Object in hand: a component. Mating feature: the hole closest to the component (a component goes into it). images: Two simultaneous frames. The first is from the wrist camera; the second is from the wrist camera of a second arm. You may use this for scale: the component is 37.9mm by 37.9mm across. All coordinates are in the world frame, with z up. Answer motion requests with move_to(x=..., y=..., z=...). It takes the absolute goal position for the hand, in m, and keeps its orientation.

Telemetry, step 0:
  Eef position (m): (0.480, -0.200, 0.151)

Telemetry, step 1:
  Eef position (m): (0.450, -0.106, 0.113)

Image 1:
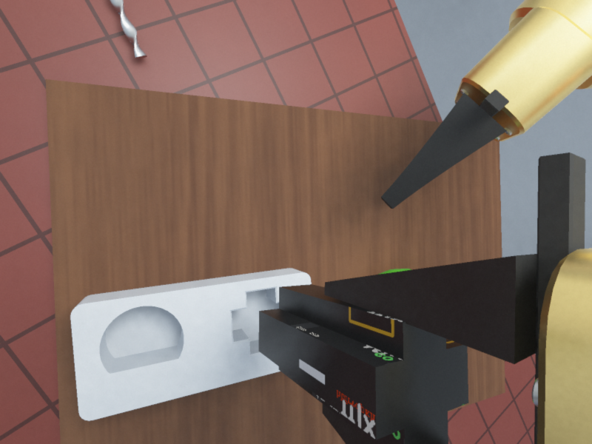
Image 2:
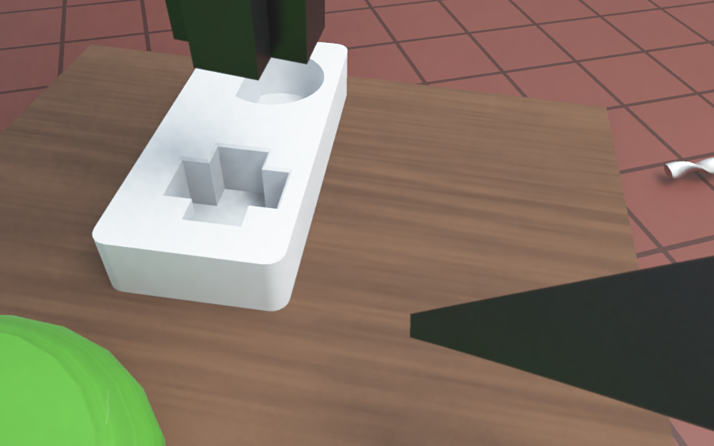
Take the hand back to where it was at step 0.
move_to(x=0.480, y=-0.200, z=0.151)
